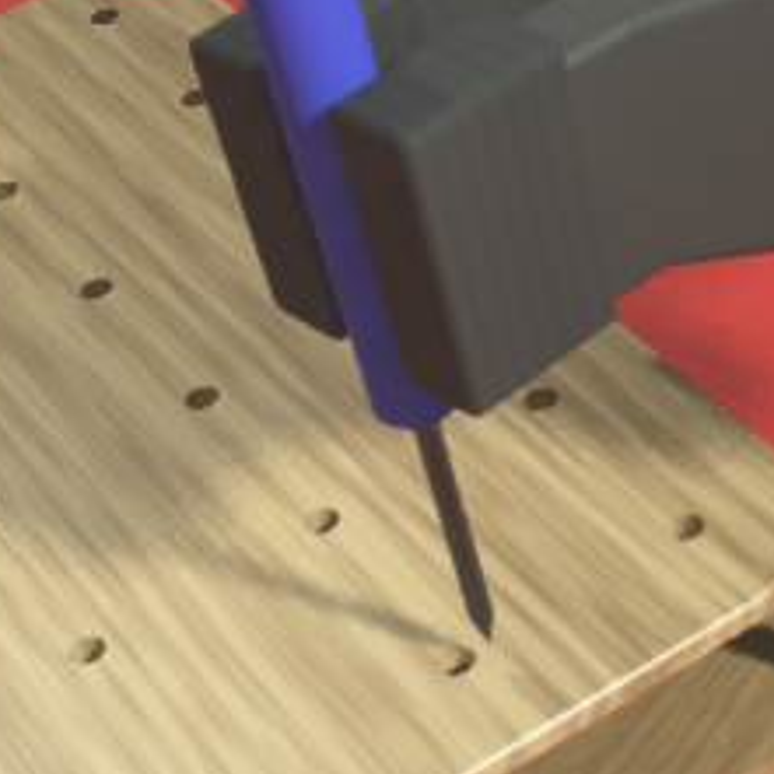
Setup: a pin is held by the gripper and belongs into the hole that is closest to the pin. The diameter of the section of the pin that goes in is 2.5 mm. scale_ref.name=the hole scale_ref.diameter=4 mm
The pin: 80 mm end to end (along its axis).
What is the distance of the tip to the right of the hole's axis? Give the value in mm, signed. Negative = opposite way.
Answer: 4
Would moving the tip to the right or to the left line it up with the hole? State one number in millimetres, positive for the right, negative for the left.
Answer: -4
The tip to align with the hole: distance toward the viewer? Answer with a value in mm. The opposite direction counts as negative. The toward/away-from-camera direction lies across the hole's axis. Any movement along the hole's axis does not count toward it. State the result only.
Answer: -1
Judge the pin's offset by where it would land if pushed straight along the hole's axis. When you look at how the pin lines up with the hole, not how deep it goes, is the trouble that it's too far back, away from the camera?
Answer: No
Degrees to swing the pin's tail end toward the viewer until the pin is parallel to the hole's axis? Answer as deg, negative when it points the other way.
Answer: 1
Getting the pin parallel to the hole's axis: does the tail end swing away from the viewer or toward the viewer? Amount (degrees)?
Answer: 1° toward
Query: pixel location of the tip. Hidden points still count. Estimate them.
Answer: x=489, y=641
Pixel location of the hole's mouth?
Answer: x=456, y=661
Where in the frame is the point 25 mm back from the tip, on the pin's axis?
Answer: x=429, y=438
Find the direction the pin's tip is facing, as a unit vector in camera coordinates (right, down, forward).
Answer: [0.14, 0.66, 0.74]
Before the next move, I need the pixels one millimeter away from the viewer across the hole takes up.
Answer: 7.1
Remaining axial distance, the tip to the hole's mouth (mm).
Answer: 3 mm
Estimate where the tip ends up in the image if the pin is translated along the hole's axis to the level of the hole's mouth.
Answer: x=494, y=660
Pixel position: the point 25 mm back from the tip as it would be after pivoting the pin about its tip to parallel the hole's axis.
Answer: x=431, y=442
